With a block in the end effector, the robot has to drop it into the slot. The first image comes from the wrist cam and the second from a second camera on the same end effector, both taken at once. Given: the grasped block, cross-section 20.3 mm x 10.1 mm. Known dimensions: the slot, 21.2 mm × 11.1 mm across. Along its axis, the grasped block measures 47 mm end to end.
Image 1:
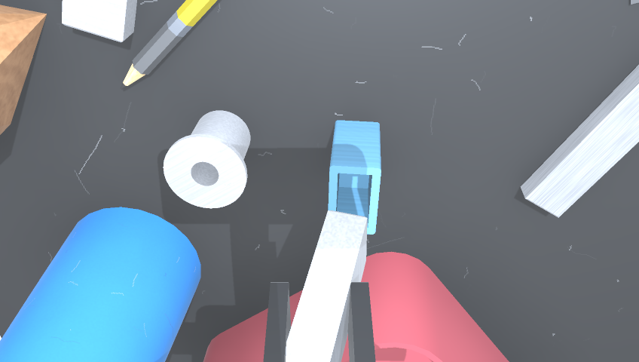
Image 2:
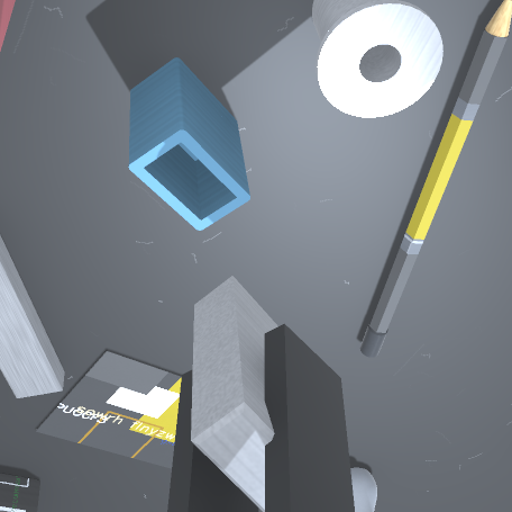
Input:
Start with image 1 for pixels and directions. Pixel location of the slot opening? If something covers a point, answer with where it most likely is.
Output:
(353, 201)

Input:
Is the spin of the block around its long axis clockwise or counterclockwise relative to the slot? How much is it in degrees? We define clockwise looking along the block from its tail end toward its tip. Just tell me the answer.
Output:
1 degree counterclockwise

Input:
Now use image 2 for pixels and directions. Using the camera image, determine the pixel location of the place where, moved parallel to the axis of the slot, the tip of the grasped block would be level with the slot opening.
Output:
(229, 213)

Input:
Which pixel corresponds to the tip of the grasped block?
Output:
(244, 322)

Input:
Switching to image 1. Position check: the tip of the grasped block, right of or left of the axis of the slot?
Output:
Left

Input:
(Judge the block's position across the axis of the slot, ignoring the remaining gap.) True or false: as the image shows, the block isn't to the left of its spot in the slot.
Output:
False

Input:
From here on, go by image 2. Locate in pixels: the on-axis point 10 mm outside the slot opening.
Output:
(193, 210)

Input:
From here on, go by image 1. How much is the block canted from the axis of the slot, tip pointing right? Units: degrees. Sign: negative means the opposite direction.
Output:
11

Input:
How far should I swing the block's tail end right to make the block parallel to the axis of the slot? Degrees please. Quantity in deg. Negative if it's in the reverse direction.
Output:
11

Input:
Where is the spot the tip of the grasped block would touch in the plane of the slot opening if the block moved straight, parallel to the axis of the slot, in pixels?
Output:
(352, 166)

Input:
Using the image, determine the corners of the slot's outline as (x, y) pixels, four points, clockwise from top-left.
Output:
(337, 173), (372, 175), (367, 227), (335, 225)

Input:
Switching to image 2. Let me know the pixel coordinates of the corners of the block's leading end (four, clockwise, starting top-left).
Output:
(200, 303), (231, 278), (287, 340), (256, 363)

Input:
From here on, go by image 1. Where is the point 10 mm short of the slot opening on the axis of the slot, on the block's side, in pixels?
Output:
(352, 219)

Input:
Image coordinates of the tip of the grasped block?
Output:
(348, 233)

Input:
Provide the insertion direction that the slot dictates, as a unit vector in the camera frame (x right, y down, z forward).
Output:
[0.08, -0.54, 0.84]

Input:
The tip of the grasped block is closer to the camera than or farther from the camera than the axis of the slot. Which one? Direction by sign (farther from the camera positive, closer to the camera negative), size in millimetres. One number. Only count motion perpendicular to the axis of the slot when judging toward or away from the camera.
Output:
-13.5

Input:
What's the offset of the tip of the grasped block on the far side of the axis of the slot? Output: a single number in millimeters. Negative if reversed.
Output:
-13.5

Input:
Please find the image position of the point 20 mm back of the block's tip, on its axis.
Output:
(330, 301)

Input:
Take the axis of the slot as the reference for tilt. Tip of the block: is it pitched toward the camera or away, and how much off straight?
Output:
Toward, 19°

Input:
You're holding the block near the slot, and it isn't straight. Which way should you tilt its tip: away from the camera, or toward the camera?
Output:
away

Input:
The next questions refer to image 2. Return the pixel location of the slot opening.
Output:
(191, 183)

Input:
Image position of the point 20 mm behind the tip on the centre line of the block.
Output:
(249, 372)

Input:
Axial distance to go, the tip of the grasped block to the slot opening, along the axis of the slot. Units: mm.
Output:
34.8 mm
